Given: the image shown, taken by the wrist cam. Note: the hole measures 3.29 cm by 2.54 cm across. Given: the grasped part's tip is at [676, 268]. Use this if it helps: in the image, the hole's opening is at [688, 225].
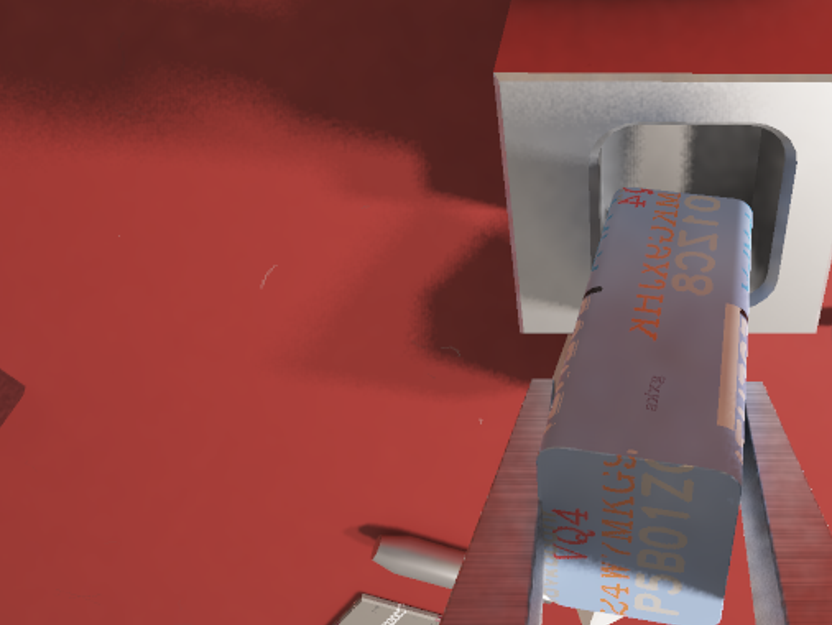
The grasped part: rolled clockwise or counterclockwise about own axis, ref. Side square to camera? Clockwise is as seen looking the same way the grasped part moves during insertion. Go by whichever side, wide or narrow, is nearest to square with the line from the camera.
counterclockwise
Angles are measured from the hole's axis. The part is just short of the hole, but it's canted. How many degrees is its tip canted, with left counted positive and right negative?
-9°
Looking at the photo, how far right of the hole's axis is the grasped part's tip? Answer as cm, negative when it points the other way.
-0.22
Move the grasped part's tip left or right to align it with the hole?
right
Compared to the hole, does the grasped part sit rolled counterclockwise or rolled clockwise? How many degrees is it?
clockwise, 1 degree
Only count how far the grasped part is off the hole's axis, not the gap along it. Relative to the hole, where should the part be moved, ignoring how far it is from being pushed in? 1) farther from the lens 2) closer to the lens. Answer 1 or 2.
2
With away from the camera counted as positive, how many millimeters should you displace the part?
-5.9 mm
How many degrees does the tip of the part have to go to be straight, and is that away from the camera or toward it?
5°, toward the camera
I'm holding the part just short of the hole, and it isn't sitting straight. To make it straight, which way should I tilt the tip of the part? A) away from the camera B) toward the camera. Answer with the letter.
B
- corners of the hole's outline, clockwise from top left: [598, 130], [792, 131], [765, 305], [600, 305]
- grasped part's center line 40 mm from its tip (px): [637, 521]
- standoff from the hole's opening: 0.25 cm
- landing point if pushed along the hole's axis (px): [675, 256]
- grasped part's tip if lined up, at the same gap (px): [689, 236]
